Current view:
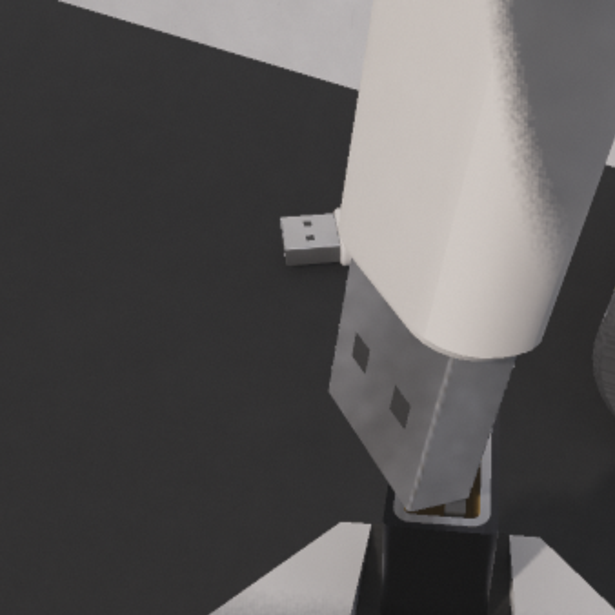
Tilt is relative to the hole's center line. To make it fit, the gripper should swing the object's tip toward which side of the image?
Right

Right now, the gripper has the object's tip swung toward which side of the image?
Left

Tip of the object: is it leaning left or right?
Left.

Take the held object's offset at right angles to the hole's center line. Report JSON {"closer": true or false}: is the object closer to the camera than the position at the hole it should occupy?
{"closer": true}

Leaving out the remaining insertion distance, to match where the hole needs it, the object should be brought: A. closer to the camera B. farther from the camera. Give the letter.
B

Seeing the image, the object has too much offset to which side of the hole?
The left

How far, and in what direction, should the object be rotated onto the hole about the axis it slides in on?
33 degrees clockwise

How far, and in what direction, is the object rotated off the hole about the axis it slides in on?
33 degrees counterclockwise

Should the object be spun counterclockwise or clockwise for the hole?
Clockwise
